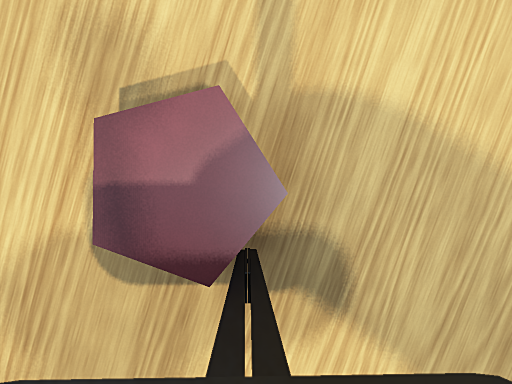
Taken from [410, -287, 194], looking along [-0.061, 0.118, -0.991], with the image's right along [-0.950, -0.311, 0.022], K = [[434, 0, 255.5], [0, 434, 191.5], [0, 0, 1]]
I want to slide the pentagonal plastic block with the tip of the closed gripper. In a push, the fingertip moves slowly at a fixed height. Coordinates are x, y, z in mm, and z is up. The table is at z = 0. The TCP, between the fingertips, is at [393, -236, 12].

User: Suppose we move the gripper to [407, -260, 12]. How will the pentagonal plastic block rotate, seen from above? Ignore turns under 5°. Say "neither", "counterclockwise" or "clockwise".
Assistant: counterclockwise

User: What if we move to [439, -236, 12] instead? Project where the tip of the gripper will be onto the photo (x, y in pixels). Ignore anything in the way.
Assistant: [144, 230]

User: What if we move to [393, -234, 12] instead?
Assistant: [246, 266]
